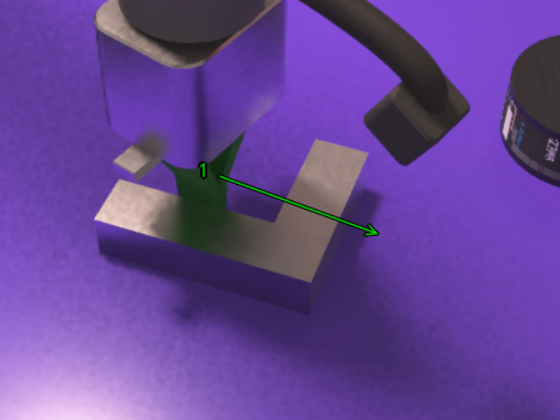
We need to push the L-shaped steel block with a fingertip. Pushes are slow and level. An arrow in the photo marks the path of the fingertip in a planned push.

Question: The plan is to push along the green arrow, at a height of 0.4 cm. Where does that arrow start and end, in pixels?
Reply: From [219, 176] to [376, 233]

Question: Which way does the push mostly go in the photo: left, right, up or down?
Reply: right

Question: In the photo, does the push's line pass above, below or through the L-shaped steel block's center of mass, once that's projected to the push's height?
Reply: Above it

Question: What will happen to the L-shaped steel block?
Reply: It slides, and turns clockwise by about 40° (seen from above).
